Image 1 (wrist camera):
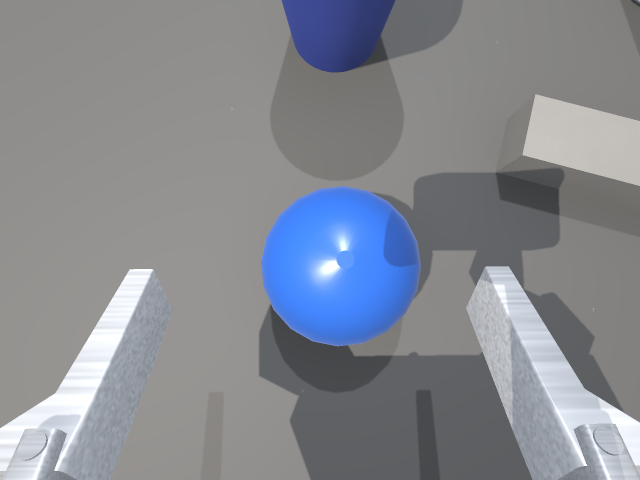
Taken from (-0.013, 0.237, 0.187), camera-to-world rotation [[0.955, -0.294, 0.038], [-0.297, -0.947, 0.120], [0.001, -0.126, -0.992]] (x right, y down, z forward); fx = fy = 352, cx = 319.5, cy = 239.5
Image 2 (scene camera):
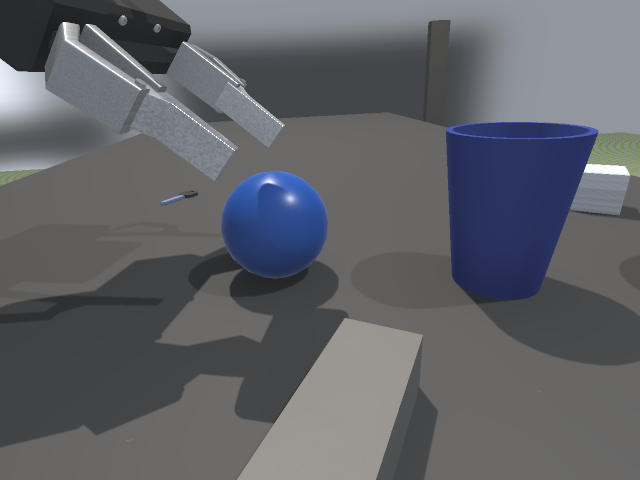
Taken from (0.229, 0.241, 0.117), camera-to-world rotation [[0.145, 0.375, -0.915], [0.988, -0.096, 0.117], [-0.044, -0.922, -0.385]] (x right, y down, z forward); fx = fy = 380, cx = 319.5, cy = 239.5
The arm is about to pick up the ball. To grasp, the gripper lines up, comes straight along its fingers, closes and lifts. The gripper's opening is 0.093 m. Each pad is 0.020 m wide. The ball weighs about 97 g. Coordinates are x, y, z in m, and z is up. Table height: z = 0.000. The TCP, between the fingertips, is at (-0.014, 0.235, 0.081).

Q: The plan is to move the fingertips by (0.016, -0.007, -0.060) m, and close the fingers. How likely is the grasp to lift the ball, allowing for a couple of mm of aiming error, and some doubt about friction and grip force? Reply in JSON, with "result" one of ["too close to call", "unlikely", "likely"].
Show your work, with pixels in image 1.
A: Open fingertips: (257, 294) and (456, 292)
Their height above the table: 0.021 m
Way in: clear.
The fingers overlap it by 0.031 m from their tips.
Width at the pads: 0.063 m
Once gripped, the pads press on it about 10° from head-on.
Weight: about 97 g
Center of mass: (339, 265)
The pads can hold that.
Answer: {"result": "likely"}
